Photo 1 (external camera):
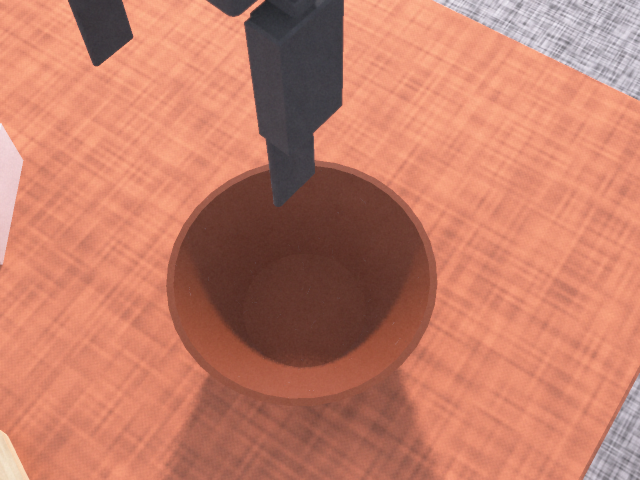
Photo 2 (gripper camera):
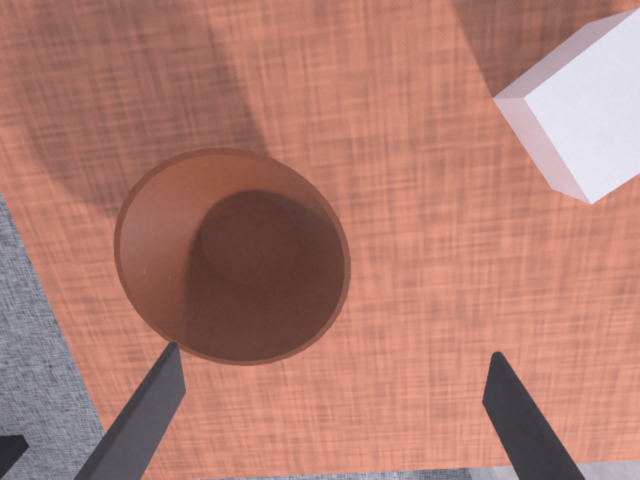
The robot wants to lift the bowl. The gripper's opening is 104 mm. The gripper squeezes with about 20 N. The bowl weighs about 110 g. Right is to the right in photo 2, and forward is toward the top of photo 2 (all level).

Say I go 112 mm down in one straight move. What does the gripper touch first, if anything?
Nothing
